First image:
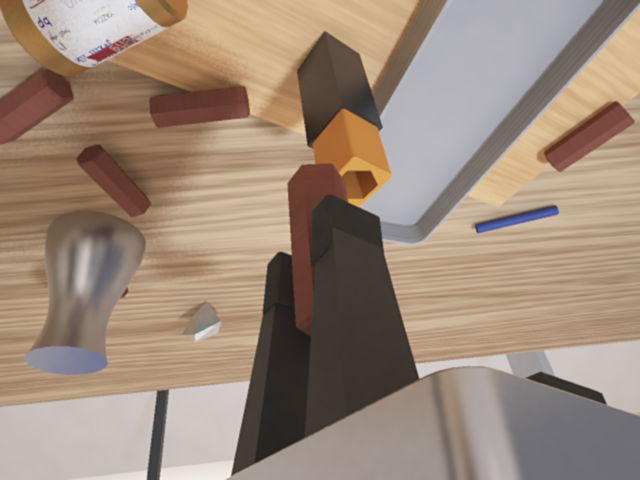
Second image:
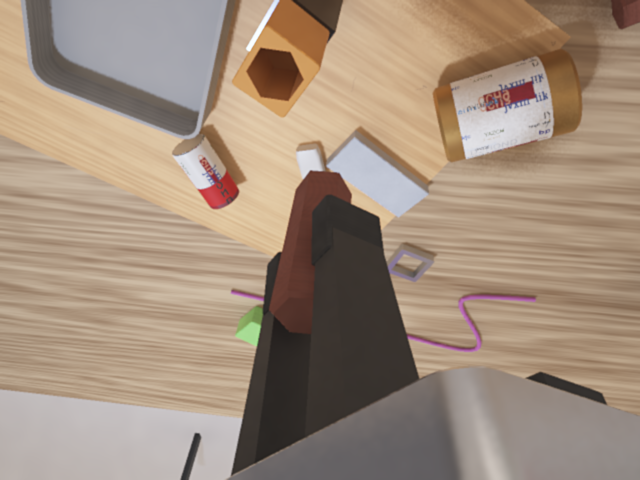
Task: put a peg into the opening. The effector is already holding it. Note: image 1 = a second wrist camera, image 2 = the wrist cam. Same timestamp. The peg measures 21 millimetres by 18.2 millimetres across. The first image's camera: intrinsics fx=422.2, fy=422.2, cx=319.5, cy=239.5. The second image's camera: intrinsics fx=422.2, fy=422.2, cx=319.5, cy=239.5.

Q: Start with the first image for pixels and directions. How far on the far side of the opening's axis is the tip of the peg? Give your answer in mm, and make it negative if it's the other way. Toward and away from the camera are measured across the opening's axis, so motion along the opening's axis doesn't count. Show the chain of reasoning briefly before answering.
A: The first image: leading end at [315, 179], opening at [355, 185]
The second image: leading end at [323, 189], opening at [274, 75]
Let g be the gap along the axis, d the offset away from the first image's camera, and s the offset to the right in the first image
s ≈ -15.5 mm
In the first image it looks -5.3 mm out along the axis: 0.73 g + 0.68 d + 0.04 s = -5.3
In the second image it looks 28.1 mm out along the axis: 0.45 g - 0.72 d + 0.53 s = 28.1
Solving: g = 25.6 mm, d = -34.4 mm
Answer: -34.4
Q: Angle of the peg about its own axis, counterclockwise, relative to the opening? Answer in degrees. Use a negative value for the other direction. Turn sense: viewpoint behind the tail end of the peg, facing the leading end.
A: 4
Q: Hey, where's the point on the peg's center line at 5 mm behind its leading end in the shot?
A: [317, 189]
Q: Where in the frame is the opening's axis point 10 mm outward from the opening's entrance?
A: [359, 201]
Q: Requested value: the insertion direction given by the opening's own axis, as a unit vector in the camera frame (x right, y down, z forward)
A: [-0.11, -0.79, 0.60]
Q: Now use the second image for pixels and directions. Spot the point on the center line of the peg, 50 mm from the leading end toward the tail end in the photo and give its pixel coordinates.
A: [309, 293]
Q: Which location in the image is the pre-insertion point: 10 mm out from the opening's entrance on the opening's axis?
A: [269, 87]
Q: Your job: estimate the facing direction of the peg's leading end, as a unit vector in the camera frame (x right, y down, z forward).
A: [0.09, -0.68, 0.72]
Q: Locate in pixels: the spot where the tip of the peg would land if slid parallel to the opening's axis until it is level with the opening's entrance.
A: [330, 151]
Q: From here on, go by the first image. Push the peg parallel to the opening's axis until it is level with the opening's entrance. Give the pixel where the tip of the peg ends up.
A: [309, 134]
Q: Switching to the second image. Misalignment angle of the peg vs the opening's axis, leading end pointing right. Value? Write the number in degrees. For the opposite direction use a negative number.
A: -1
